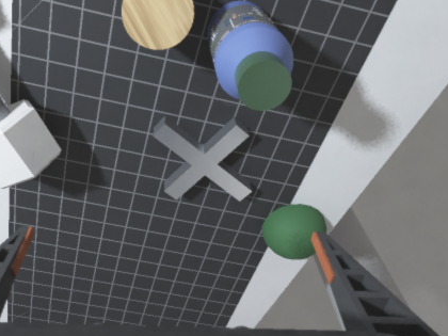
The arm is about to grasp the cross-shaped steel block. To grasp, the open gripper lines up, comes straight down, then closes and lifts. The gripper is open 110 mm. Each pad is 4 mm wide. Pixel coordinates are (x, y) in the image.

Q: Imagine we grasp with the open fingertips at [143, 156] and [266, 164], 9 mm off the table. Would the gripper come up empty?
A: No
